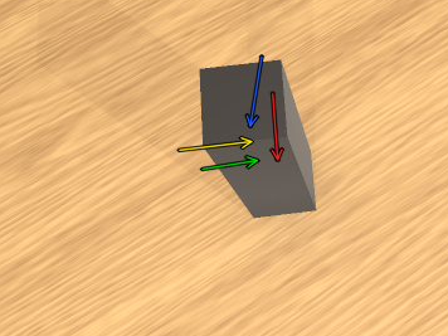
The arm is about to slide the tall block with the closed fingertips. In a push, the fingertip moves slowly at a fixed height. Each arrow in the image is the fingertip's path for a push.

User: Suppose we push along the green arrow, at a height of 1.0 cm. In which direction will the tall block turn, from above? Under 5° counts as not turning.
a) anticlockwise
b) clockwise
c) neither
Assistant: b
